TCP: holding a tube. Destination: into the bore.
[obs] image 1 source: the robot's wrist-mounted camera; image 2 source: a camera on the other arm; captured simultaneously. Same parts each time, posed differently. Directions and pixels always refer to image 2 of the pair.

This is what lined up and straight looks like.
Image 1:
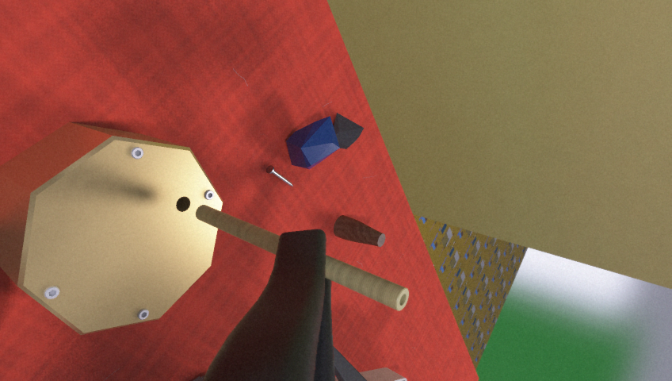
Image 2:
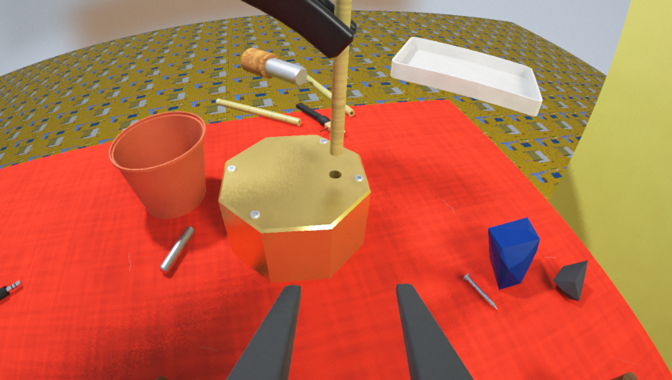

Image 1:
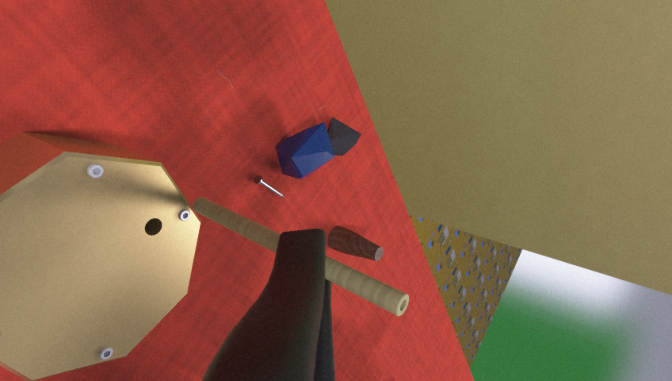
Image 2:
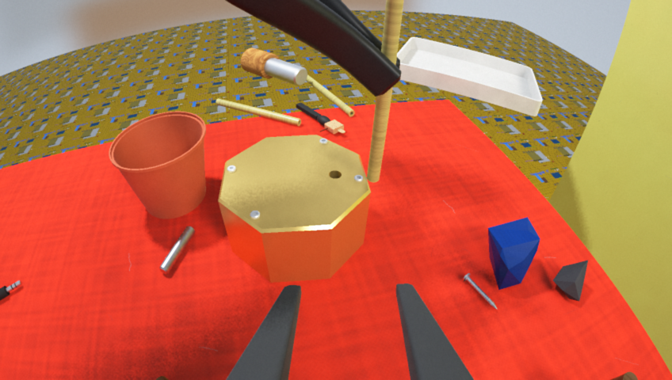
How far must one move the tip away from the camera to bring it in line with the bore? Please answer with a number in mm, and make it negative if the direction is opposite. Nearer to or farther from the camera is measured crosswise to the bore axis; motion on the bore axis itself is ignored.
1.5

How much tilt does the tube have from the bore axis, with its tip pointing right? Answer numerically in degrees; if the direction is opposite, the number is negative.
0

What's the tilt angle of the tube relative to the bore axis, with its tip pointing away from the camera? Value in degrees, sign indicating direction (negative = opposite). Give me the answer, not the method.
3

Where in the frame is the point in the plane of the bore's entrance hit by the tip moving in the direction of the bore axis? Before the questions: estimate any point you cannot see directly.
(372, 179)

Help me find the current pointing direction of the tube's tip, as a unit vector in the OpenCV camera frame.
[-0.03, 0.71, 0.70]

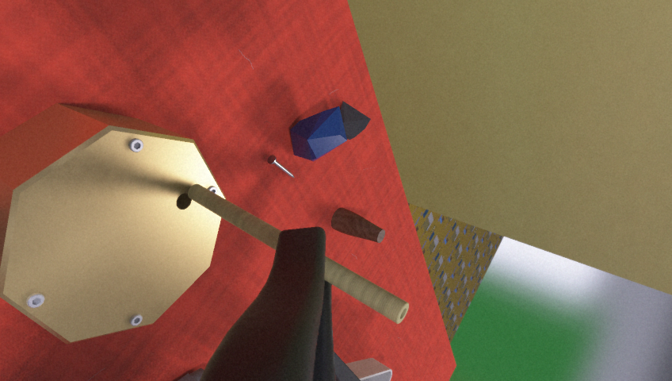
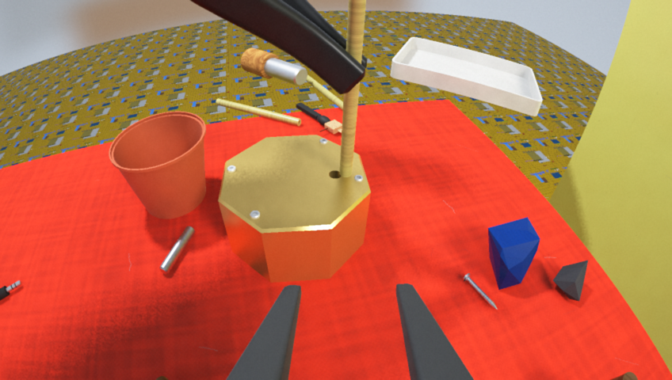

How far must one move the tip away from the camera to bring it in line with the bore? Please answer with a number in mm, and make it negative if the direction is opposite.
-1.4

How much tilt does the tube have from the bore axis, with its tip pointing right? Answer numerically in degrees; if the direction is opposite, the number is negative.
0

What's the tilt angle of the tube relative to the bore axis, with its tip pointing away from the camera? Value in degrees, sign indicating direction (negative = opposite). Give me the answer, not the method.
5

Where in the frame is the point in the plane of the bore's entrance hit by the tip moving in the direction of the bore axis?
(345, 173)

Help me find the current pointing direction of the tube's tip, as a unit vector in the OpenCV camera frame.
[-0.03, 0.68, 0.73]

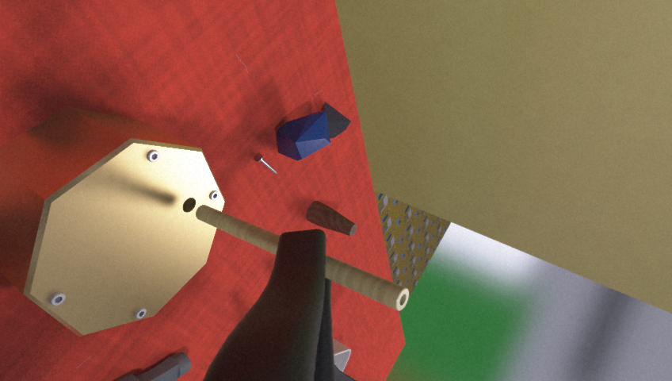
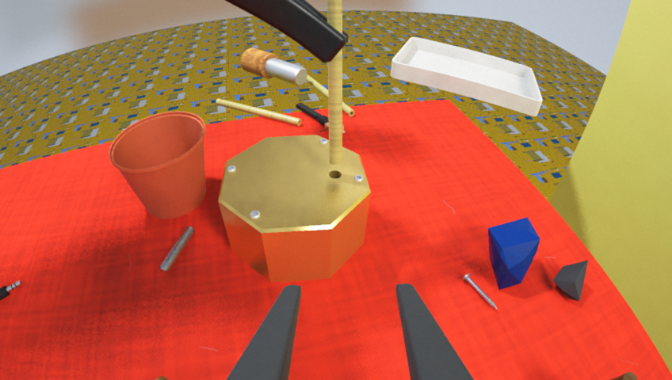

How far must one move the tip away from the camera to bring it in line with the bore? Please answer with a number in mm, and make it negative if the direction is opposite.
0.1

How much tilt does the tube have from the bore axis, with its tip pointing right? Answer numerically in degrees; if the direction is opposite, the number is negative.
3

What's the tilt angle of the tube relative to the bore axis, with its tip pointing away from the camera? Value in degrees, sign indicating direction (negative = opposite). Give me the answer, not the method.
-12

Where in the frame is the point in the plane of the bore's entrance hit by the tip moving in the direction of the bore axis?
(335, 174)

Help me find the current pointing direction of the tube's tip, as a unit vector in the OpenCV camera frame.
[0.01, 0.86, 0.50]

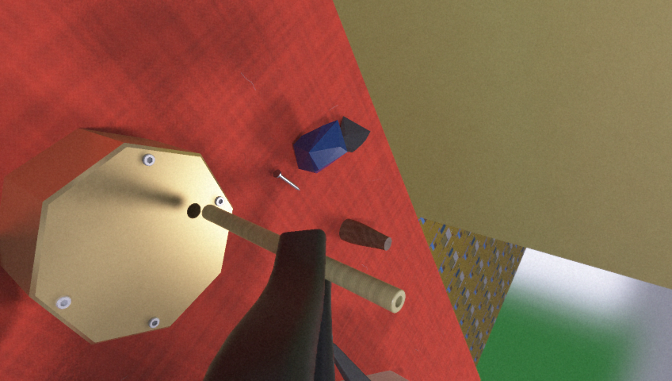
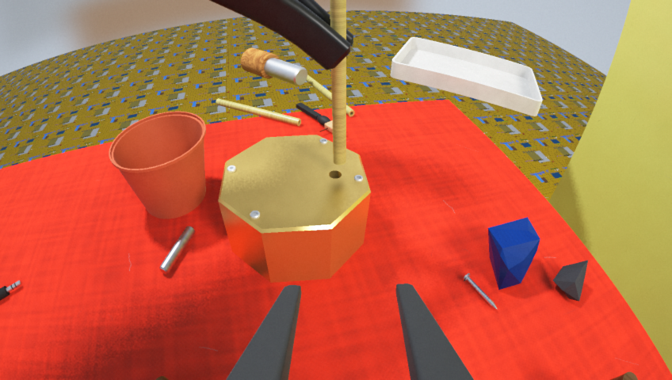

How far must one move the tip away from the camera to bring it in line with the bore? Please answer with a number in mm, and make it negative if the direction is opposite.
-0.7

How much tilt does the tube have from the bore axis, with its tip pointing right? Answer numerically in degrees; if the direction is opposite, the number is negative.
3

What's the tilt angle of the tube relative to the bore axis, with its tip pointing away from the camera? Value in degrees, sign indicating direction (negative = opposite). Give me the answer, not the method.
-1

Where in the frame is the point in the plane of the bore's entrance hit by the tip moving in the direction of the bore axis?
(338, 173)

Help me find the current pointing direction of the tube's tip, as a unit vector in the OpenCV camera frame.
[0.01, 0.76, 0.65]

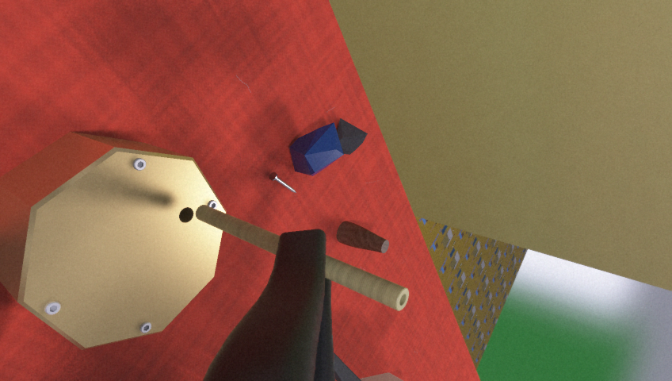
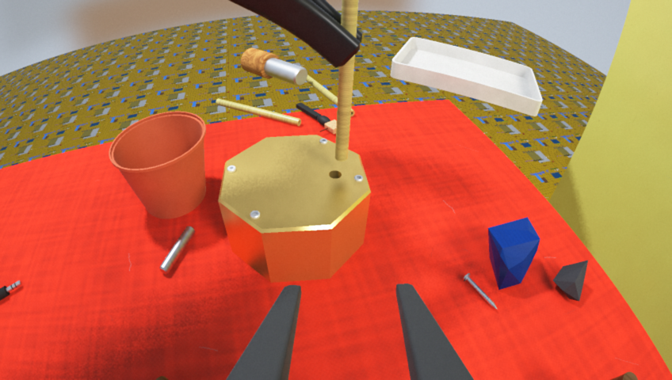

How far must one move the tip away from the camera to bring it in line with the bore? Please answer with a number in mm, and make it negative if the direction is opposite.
-2.5

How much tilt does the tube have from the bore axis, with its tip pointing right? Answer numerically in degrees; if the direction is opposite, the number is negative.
0

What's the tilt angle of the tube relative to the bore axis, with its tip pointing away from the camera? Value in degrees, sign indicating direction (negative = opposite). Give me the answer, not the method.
0

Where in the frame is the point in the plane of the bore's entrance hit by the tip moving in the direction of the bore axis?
(340, 171)

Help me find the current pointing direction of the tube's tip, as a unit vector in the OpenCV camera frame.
[-0.04, 0.74, 0.67]
